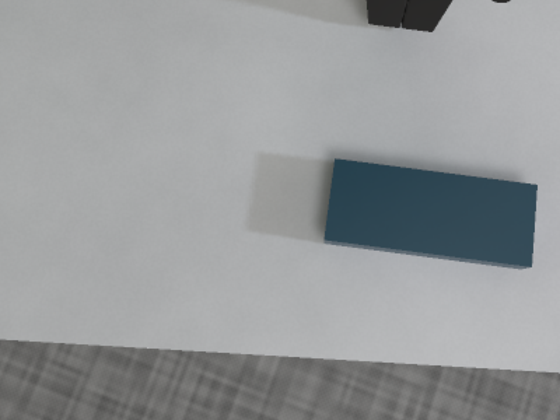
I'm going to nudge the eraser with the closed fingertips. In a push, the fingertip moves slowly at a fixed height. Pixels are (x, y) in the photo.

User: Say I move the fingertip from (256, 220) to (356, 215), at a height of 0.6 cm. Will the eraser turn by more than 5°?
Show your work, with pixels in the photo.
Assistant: In the photo, it goes mostly right.
The center of mass is at (429, 214).
The push's line passes through the center of mass.
Pushing right, through the center of mass, slides it with almost no turn.
Answer: No.
